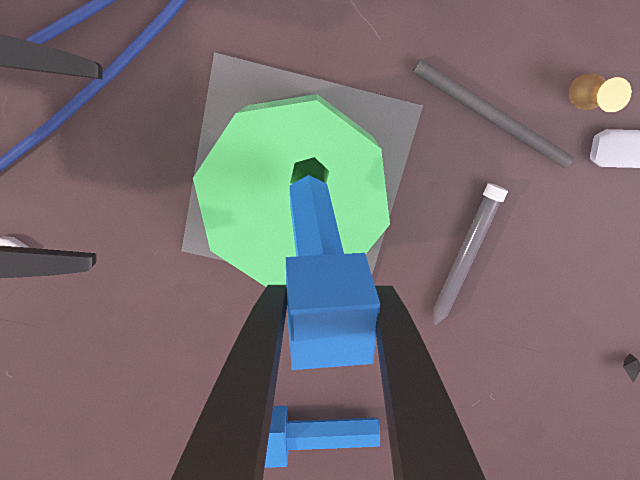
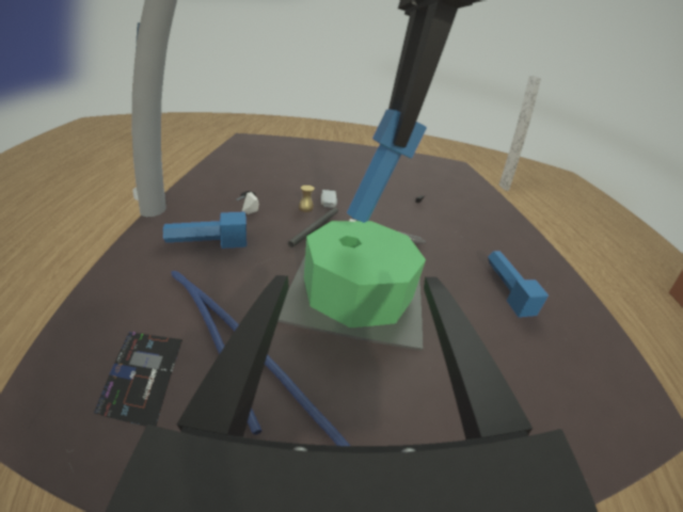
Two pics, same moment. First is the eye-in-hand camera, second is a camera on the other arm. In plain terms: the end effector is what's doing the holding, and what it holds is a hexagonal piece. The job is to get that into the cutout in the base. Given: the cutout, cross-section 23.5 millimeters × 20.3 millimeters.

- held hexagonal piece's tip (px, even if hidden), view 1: [308, 193]
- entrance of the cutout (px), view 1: [309, 176]
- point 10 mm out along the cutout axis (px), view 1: [309, 180]
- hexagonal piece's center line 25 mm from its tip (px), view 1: [313, 220]
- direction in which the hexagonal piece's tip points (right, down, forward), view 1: [-0.11, -0.59, 0.80]
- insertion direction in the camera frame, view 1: [0.00, -0.33, 0.94]
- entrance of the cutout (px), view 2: [350, 241]
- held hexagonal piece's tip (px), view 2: [357, 217]
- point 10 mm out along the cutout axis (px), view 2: [351, 232]
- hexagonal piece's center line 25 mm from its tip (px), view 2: [368, 193]
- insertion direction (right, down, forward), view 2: [-0.14, 0.84, 0.53]
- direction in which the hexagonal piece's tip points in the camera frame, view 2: [-0.41, 0.84, 0.36]
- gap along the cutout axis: 27 mm
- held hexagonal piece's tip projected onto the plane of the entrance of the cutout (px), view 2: [353, 242]
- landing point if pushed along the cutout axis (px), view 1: [309, 181]
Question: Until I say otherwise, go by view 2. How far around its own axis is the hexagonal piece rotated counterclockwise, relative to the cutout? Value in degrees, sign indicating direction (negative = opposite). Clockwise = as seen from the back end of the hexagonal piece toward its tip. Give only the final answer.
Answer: 14
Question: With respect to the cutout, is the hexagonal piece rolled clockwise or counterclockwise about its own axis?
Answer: counterclockwise
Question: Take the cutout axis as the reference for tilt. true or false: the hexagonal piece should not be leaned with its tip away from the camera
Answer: false
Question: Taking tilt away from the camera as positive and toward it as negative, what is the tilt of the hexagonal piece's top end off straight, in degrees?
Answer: +10°
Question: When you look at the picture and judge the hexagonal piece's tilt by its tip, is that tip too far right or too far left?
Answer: The tip is too far left.
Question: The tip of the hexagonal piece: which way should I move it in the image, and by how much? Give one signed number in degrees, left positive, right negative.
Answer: -16°
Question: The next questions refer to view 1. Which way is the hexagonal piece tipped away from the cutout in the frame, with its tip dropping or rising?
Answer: rising
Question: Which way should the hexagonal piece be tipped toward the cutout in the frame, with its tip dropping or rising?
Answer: dropping
